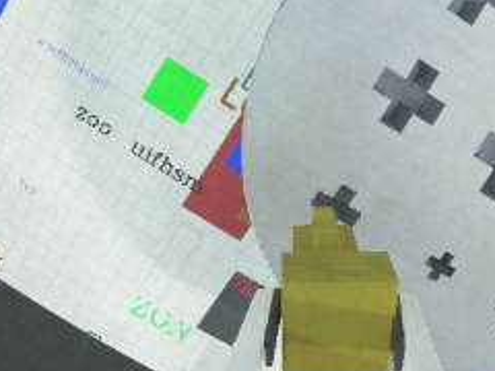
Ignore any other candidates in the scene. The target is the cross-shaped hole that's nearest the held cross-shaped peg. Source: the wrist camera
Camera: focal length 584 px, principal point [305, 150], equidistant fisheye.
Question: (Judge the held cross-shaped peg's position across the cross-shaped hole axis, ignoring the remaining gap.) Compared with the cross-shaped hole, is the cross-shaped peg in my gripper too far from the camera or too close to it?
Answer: It's too close to the camera.
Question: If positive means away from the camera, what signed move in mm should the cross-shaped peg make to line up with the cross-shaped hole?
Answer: +6.9 mm
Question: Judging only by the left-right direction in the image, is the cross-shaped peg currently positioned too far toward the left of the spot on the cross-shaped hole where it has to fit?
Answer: Yes
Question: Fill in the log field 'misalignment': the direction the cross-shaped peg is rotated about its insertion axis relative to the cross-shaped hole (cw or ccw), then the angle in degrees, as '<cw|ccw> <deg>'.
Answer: ccw 30
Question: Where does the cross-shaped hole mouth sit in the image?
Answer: [336, 209]
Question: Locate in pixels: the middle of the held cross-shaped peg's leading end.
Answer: [321, 234]
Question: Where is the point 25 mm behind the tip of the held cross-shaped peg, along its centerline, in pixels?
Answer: [327, 265]
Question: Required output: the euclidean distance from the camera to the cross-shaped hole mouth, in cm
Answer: 24.7 cm
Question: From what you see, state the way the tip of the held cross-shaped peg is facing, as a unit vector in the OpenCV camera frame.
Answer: [-0.04, -0.27, 0.96]
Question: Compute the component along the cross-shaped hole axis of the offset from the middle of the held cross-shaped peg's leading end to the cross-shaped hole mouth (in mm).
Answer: 36.4
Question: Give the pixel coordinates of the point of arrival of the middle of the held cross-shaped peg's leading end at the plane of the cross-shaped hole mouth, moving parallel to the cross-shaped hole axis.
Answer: [315, 198]
